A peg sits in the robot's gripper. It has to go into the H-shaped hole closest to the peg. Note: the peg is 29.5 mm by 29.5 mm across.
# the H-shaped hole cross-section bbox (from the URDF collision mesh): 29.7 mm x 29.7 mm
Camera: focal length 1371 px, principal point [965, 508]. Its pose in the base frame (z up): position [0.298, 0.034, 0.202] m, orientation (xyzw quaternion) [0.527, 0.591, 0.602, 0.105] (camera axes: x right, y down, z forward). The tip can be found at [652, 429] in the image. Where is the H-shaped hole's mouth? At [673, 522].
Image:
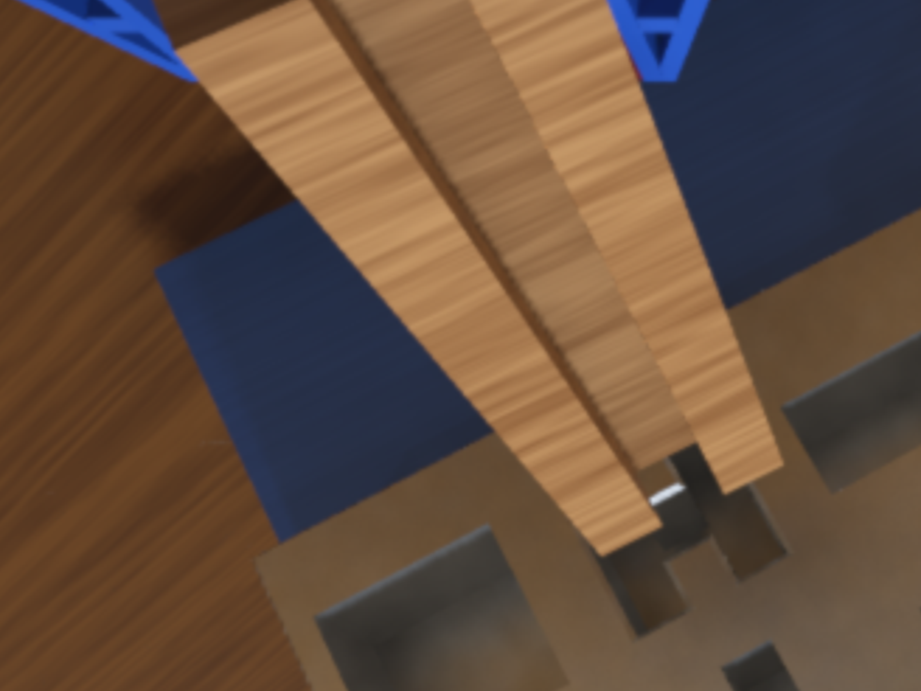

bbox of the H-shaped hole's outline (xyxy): [568, 416, 777, 634]
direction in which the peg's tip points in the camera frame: [0.02, 0.35, 0.94]
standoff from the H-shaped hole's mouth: 0.040 m
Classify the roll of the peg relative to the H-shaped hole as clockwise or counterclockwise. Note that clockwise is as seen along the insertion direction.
clockwise
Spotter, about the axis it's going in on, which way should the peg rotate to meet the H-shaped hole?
Counterclockwise
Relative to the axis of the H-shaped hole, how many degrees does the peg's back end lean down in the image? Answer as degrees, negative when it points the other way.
-3
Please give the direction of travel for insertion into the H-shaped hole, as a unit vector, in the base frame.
[0.87, 0.49, 0.00]
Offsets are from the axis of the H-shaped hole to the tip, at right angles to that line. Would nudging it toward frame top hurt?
Yes
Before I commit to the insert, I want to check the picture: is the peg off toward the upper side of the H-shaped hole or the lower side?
It's off toward the upper side in the picture.
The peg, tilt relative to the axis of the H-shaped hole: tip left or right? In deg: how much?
1 degree right
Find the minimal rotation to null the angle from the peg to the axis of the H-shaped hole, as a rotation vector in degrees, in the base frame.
[-2, 3, 0]
